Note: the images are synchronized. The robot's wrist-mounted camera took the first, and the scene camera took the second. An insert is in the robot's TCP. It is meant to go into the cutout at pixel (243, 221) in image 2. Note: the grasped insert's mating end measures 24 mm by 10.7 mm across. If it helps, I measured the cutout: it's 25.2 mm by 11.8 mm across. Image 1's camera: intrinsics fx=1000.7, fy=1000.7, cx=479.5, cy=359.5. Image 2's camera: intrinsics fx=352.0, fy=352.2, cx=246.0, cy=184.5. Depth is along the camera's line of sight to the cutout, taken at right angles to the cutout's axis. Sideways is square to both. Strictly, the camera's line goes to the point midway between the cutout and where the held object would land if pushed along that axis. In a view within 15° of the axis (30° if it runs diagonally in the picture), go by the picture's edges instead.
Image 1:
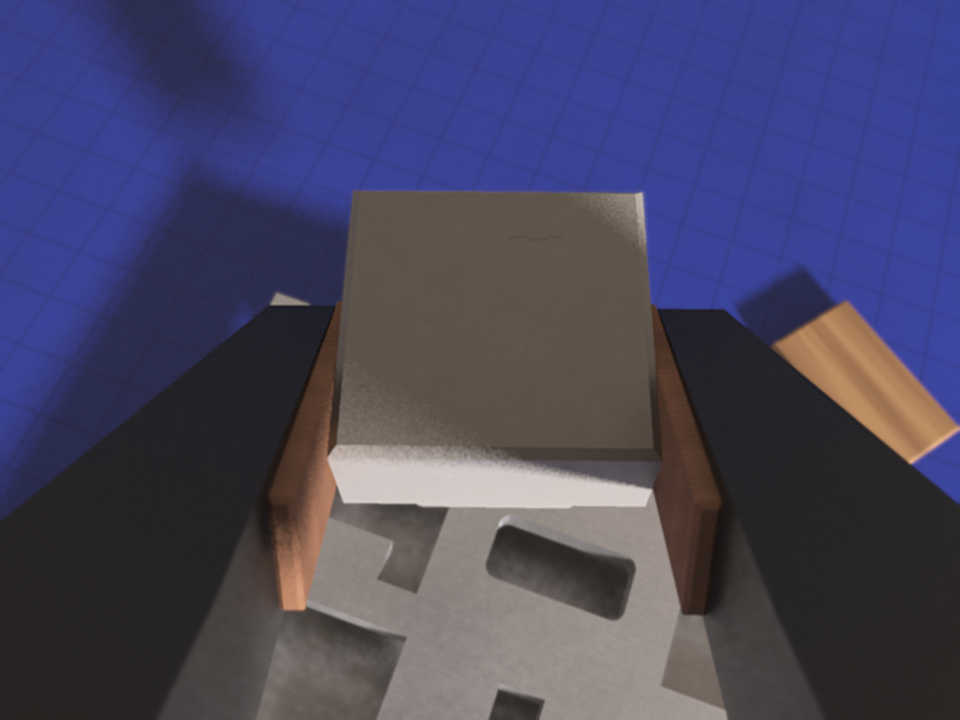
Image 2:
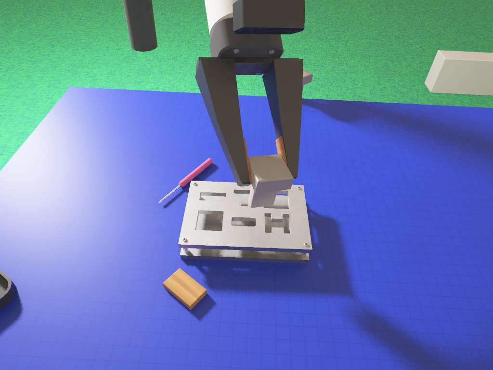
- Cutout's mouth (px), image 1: (561, 566)
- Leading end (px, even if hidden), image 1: (494, 475)
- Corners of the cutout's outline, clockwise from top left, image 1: (503, 511), (638, 560), (621, 624), (482, 573)
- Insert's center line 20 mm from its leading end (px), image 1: (494, 418)
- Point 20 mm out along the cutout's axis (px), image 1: (582, 533)
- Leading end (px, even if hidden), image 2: (260, 203)
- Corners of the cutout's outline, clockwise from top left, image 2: (231, 216), (255, 217), (255, 226), (231, 225)
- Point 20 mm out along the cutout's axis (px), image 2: (244, 208)
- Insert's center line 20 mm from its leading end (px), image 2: (264, 188)
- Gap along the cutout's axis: 29.2 mm
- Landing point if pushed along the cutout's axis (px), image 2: (258, 222)
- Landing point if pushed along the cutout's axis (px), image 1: (476, 532)

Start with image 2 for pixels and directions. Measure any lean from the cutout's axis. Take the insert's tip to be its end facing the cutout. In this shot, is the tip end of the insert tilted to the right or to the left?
It's tilted to the left.

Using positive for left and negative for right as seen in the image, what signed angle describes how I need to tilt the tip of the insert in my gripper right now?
-6.2°

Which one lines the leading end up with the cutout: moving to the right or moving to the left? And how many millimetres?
15.9 mm left

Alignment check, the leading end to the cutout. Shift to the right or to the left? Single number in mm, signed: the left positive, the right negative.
15.9

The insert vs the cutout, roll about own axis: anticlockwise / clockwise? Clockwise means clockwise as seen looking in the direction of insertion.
Anticlockwise
